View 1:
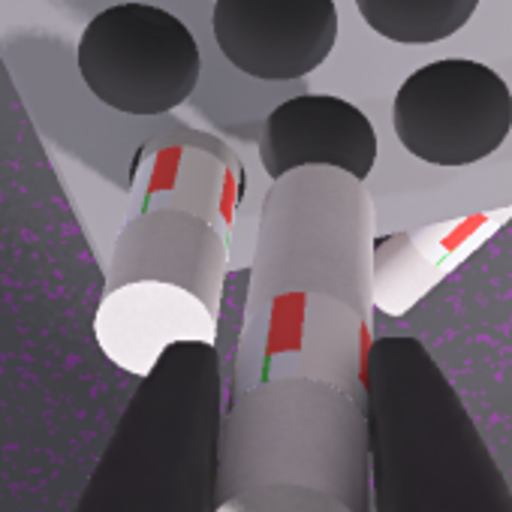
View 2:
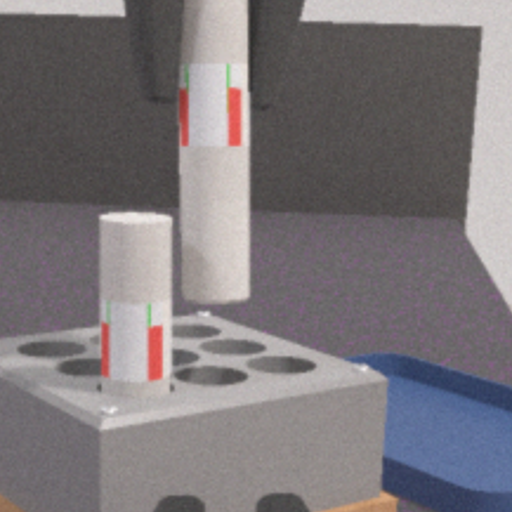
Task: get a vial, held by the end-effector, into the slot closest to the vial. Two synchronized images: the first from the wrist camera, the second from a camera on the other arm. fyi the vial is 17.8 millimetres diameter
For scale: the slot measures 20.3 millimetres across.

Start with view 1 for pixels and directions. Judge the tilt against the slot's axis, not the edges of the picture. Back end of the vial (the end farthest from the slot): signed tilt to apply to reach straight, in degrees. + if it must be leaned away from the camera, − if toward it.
4°
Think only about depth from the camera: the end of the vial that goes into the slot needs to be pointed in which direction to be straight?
Toward the camera
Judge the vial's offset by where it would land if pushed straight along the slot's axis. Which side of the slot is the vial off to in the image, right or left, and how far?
Right, 0.9 mm
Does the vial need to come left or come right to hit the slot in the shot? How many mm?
Left, 0.9 mm
